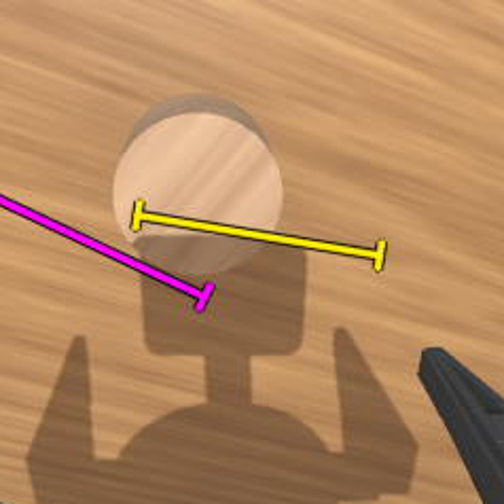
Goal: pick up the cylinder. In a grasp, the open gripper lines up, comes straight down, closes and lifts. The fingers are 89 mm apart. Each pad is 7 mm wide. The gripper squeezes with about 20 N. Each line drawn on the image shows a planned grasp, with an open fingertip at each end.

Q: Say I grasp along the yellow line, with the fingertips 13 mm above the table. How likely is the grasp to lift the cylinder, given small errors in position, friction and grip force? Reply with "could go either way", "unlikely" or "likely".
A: unlikely
